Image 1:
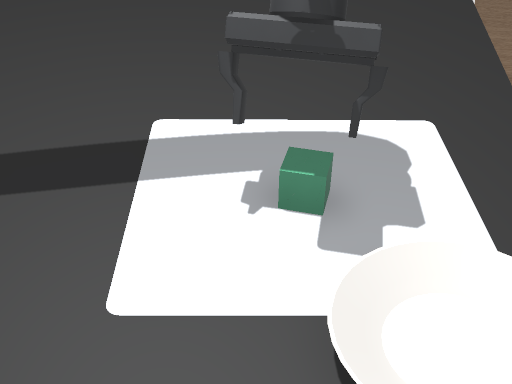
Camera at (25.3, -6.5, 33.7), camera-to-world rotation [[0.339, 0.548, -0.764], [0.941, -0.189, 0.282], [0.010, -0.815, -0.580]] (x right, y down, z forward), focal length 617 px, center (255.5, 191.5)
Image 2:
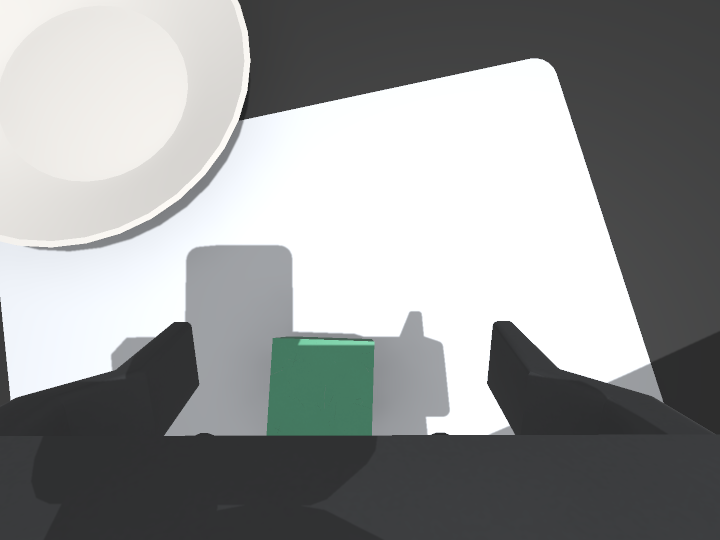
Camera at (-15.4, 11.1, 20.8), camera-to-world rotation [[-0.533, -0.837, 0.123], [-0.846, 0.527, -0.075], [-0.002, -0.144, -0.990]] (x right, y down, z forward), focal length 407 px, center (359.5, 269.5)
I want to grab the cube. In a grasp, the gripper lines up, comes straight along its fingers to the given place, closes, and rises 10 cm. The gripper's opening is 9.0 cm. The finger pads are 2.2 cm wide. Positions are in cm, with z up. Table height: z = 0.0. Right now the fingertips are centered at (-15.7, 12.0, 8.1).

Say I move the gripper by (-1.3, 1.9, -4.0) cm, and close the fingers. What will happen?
It's held firmly, and lifts cleanly.

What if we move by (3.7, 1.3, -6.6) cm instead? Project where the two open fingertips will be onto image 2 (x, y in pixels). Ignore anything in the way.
(190, 293) and (379, 293)

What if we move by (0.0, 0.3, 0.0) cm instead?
(187, 360) and (481, 360)

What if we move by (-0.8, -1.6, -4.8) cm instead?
(283, 345) and (495, 344)

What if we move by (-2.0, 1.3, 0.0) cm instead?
(190, 437) and (493, 437)
